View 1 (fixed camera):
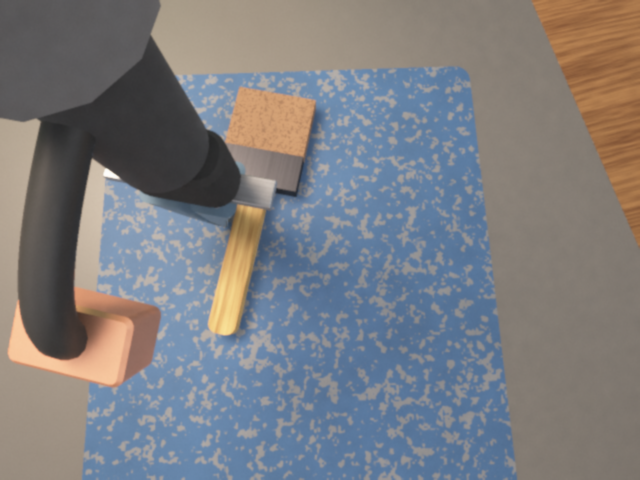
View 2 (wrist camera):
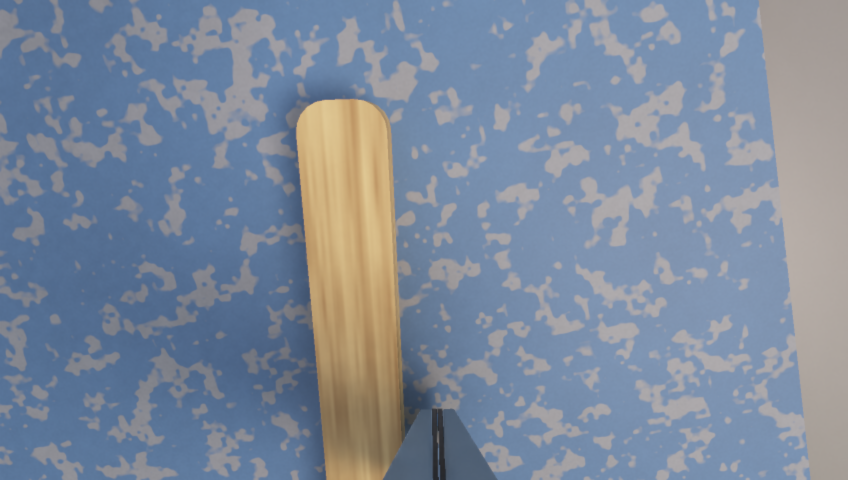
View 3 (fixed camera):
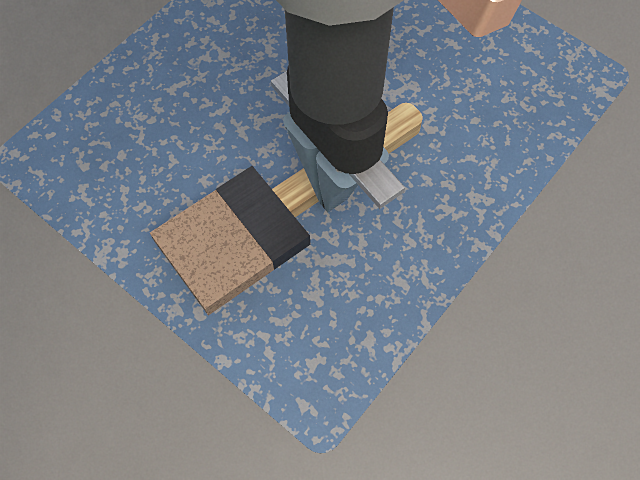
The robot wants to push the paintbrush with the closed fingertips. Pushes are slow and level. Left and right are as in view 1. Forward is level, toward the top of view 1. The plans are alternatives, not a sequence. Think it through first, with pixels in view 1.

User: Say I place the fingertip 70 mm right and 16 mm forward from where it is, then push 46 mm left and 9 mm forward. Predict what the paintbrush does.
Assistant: Center of mass: (258, 181)
Path: (324, 193) to (259, 181)
The line of the push goes through the center of mass.
That leaves almost no lever to turn it.
Answer: It slides along with almost no turn.

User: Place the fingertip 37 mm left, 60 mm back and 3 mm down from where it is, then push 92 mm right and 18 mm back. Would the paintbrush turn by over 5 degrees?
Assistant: Center of mass: (258, 181)
Path: (166, 304) to (303, 332)
Looking along the push, its line passes 96 mm right of the center of mass.
Pushing on the right turns it counterclockwise.
Answer: Yes

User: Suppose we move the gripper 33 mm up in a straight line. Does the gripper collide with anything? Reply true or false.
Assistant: Path of the gripper's tip: (224, 216) to (211, 202)
Height above the table: 7 mm to 40 mm
Nothing is in the way.
Answer: false

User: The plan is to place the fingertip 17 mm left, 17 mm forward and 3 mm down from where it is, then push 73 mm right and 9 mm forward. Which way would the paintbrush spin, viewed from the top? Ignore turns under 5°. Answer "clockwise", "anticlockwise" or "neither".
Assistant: Center of mass: (258, 181)
Path: (202, 194) to (305, 181)
Looking along the push, its line passes 4 mm right of the center of mass.
The fingertip meets that side 71° from head-on, so it slides along it, and the force ends up right of the center of mass.
That turns it counterclockwise.
Answer: anticlockwise

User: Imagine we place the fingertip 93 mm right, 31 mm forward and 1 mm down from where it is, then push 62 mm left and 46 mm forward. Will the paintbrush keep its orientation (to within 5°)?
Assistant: Center of mass: (258, 181)
Path: (357, 174) to (272, 115)
Looking along the push, its line passes 46 mm right of the center of mass.
Pushing on the right turns it counterclockwise.
Answer: No.

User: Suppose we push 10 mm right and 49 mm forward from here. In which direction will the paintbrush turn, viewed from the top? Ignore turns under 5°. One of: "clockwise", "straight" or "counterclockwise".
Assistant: Center of mass: (258, 181)
Path: (224, 216) to (240, 149)
Looking along the push, its line passes 17 mm left of the center of mass.
Pushing on the left turns it clockwise.
Answer: clockwise
